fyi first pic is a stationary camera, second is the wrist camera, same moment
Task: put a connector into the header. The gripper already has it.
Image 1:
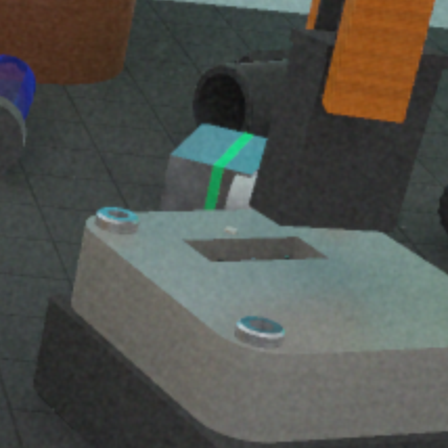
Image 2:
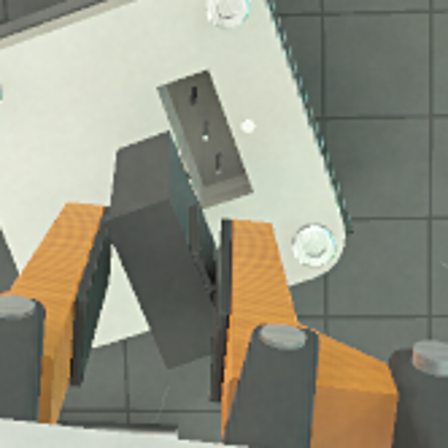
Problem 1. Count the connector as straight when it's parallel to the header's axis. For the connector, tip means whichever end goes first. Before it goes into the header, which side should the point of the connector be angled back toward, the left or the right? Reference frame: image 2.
It should be angled back toward the right.
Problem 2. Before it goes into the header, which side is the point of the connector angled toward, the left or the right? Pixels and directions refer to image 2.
It's angled toward the left.
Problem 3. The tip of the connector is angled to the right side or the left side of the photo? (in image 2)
It is angled to the left side.
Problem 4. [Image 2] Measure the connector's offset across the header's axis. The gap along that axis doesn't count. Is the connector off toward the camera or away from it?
away
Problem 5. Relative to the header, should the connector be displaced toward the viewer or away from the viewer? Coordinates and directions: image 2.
Toward the viewer
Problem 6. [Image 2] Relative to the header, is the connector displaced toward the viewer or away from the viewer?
Away from the viewer
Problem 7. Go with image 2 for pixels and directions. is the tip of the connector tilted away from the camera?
no
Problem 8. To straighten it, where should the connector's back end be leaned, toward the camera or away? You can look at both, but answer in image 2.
It should be leaned toward the camera.
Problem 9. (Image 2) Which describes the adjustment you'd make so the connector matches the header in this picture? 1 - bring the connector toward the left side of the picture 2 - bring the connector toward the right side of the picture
2
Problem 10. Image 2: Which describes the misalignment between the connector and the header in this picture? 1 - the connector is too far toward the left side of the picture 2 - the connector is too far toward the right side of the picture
1
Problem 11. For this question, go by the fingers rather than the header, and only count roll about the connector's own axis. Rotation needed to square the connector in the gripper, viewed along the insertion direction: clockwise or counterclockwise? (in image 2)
Clockwise
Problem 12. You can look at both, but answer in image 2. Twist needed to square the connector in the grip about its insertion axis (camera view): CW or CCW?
CW
